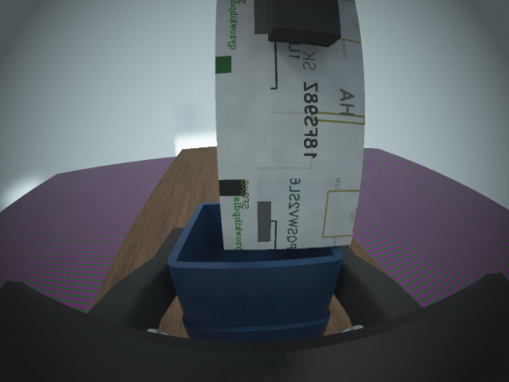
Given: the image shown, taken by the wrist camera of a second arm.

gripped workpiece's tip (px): (282, 222)
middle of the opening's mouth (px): (253, 224)
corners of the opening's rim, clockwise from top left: (203, 204), (298, 201), (334, 255), (175, 261)
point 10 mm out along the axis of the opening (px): (252, 199)
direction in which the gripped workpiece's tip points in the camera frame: [0.02, 0.96, 0.30]
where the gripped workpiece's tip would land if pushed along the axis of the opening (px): (282, 223)
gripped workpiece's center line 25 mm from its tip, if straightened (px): (284, 155)

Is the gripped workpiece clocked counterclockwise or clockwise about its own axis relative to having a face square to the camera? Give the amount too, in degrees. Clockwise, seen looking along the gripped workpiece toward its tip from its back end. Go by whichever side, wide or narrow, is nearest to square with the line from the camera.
8° counterclockwise

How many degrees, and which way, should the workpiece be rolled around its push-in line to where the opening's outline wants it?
3° counterclockwise.

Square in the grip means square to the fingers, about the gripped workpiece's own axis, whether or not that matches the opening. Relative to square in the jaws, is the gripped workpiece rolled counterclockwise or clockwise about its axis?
clockwise

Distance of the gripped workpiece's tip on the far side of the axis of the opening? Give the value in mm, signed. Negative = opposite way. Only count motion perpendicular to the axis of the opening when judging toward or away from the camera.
1.0
